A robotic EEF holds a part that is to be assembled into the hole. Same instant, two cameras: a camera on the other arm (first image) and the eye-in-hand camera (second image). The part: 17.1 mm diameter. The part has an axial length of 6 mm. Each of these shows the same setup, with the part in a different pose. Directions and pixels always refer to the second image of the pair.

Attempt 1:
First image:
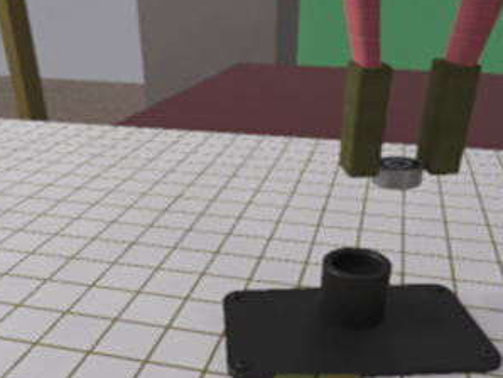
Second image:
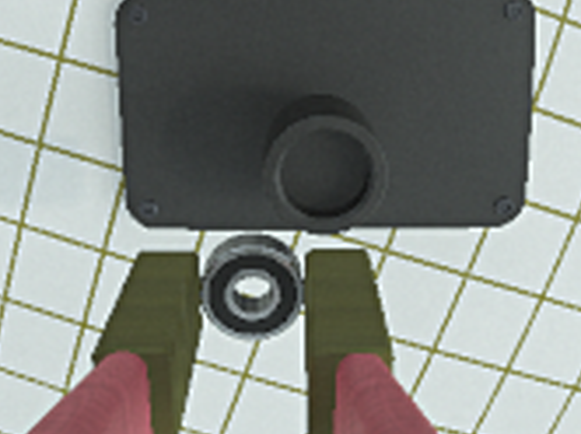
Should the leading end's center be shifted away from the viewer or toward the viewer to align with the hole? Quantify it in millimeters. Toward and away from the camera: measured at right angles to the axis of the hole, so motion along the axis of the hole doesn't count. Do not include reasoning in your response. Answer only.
Toward, 9.6 mm

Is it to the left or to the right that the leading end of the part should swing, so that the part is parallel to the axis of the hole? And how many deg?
Right, 2°

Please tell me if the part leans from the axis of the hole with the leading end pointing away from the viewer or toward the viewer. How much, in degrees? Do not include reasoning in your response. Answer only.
0°
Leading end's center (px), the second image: (252,279)
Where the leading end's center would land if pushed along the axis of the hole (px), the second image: (257,226)

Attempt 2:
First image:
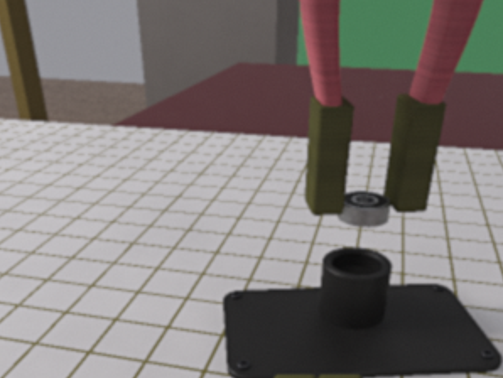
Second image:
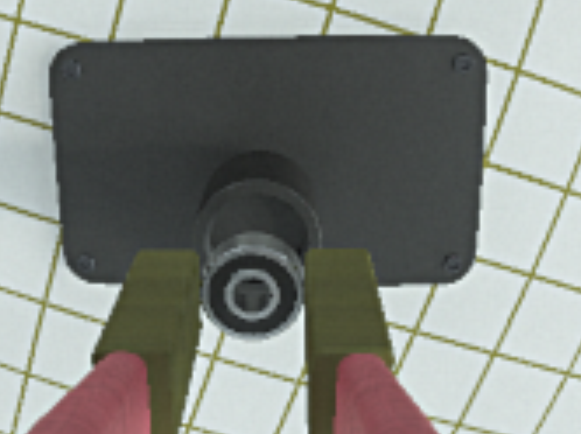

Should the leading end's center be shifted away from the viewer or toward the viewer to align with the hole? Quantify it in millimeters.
0.0 mm

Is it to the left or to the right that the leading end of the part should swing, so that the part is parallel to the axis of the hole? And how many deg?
0°

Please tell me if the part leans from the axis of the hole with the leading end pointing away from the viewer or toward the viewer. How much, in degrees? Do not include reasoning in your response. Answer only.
0°
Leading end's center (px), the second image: (253,279)
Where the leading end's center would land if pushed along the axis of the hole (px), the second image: (256,242)

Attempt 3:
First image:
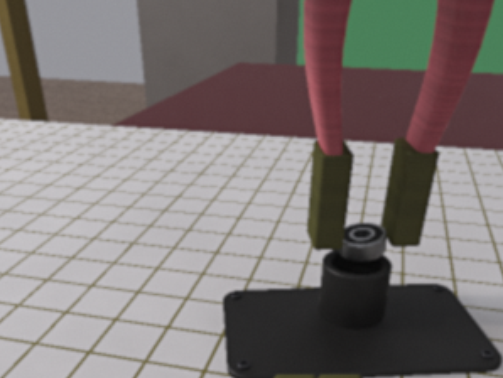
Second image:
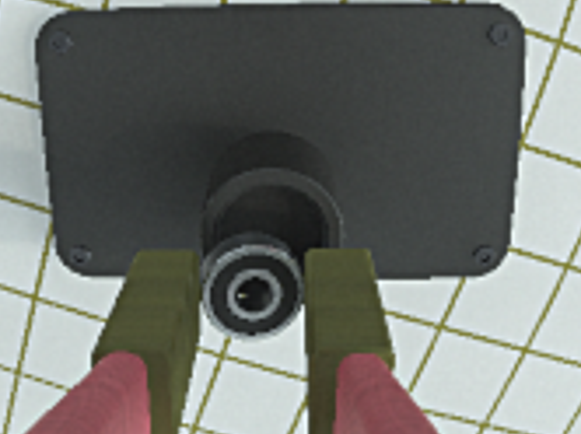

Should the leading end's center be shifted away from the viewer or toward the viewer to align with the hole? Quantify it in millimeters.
Toward, 7.2 mm

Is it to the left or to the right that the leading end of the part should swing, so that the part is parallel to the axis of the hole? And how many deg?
Right, 9°

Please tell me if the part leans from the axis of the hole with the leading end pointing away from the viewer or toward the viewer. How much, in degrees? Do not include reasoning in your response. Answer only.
Away, 4°
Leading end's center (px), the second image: (249,280)
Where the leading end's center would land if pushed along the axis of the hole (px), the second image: (250,275)

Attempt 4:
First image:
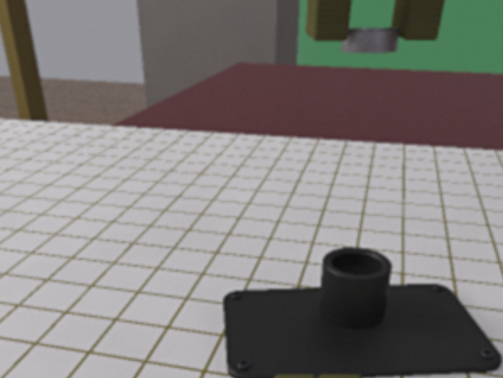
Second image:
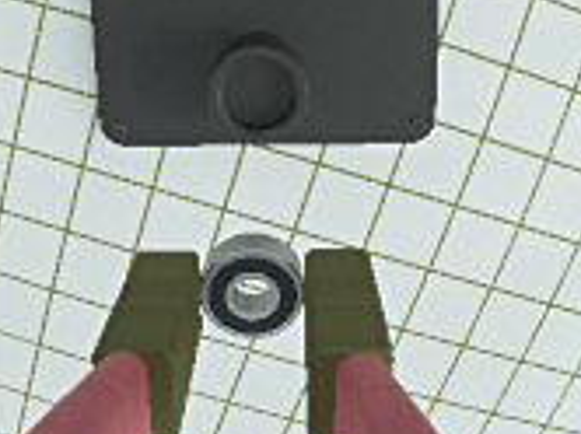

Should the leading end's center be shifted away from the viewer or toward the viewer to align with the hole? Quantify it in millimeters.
Toward, 14.4 mm

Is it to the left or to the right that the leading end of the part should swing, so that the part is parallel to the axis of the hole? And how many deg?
Right, 1°

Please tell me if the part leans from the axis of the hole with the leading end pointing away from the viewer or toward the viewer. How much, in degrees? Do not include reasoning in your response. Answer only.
Toward, 3°
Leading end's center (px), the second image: (253,277)
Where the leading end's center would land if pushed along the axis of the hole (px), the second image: (259,154)

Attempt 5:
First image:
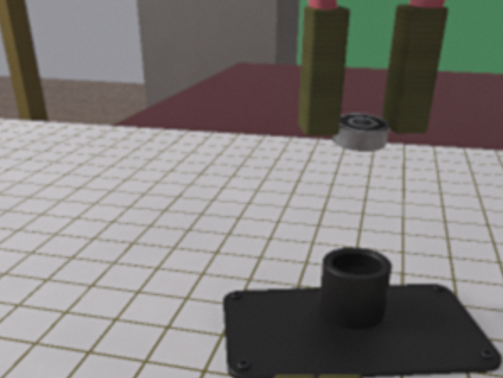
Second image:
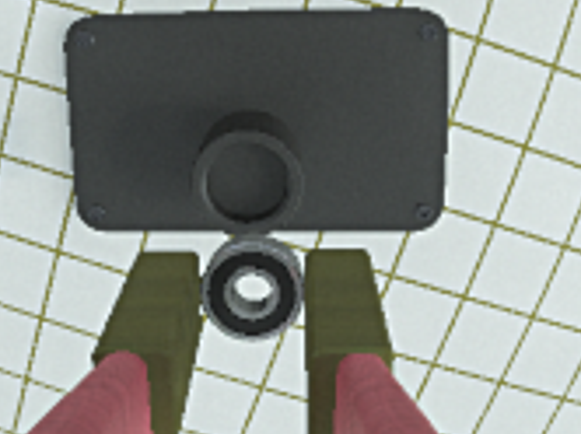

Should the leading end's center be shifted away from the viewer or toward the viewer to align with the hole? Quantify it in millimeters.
Toward, 3.5 mm

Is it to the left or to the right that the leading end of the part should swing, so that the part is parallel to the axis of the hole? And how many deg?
Left, 2°

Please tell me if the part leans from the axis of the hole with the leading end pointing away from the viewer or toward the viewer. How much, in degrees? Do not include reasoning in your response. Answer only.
Away, 6°
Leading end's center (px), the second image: (254,282)
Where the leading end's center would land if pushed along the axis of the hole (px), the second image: (260,203)

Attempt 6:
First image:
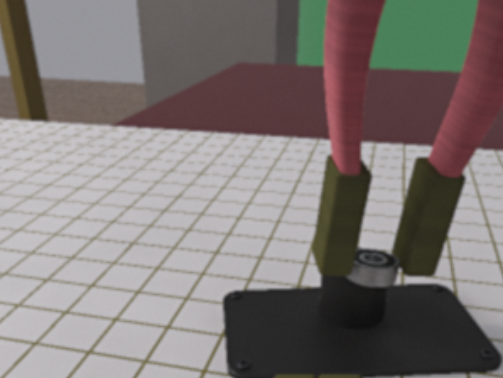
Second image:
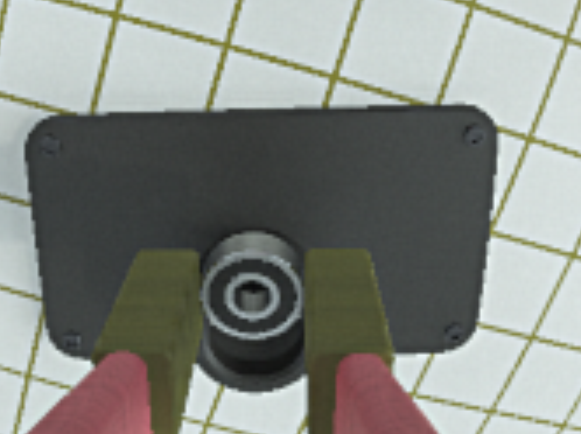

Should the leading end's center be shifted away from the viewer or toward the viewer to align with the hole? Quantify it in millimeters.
Away, 14.0 mm

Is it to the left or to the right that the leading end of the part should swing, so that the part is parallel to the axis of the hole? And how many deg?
Left, 3°

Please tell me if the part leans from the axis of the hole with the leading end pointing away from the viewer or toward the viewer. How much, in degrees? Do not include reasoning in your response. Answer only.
Toward, 3°
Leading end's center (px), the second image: (253,277)
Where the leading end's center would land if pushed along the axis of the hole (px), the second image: (253,271)
